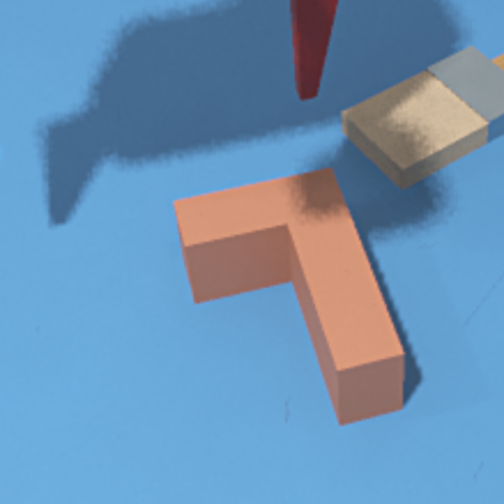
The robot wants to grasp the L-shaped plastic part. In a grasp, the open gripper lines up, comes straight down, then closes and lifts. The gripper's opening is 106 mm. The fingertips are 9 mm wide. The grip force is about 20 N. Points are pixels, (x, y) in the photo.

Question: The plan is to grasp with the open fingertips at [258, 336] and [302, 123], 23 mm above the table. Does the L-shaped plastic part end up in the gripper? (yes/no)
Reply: yes
